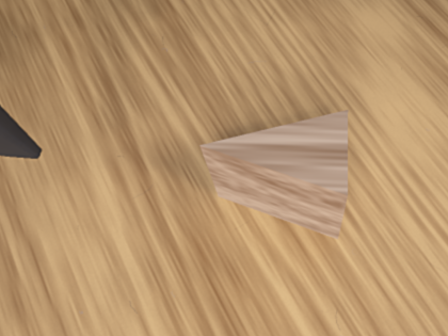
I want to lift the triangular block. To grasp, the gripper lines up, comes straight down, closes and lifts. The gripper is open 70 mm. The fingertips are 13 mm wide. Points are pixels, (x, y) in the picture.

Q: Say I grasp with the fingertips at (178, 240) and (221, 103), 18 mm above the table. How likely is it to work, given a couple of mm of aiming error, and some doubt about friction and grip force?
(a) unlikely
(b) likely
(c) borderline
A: c
